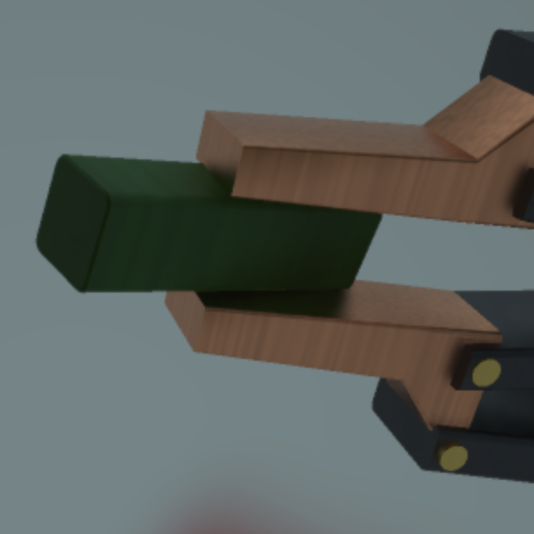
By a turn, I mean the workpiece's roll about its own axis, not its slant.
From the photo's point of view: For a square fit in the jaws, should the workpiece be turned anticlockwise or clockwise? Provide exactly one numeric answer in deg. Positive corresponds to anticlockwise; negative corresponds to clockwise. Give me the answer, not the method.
7

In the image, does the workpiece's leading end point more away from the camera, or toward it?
Toward

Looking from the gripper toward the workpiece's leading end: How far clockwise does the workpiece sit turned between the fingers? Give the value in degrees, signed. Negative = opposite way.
-7
